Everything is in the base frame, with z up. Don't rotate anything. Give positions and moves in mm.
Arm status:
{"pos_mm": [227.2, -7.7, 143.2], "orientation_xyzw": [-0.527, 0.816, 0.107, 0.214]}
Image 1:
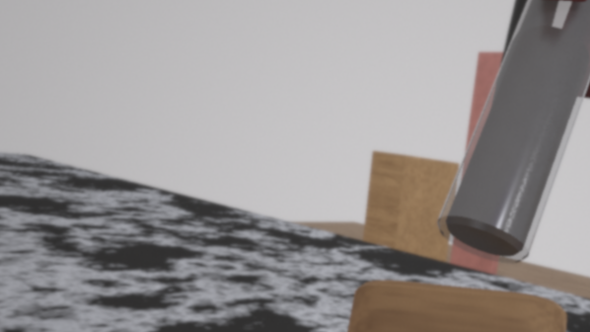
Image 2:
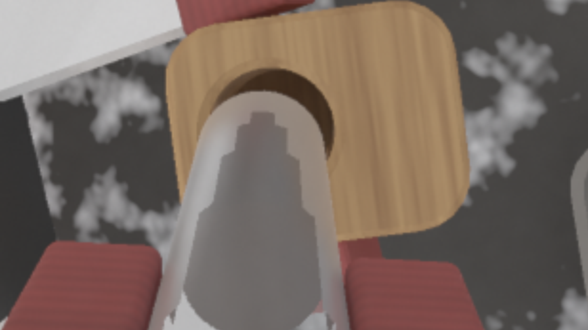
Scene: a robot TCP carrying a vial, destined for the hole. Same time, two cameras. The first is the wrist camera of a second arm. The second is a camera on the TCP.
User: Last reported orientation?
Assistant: [-0.527, 0.816, 0.107, 0.214]

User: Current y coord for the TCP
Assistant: -7.7
